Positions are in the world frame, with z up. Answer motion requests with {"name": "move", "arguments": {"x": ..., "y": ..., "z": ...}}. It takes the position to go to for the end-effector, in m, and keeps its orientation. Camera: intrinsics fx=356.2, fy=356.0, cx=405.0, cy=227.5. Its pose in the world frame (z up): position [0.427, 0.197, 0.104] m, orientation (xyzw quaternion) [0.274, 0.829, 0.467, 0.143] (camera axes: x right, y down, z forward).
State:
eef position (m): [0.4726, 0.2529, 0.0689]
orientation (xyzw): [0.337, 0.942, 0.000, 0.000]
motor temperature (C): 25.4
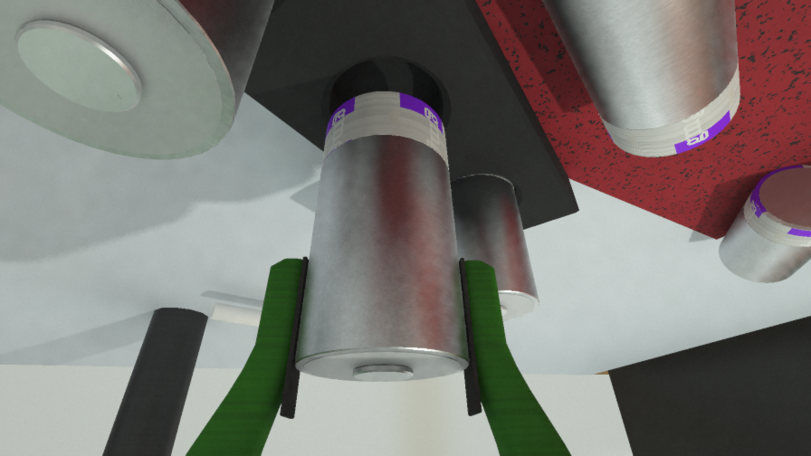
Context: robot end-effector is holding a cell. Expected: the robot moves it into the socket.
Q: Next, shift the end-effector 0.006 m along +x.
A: {"name": "move", "arguments": {"x": 0.4786, "y": 0.2529, "z": 0.0689}}
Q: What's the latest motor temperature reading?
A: 25.4 C
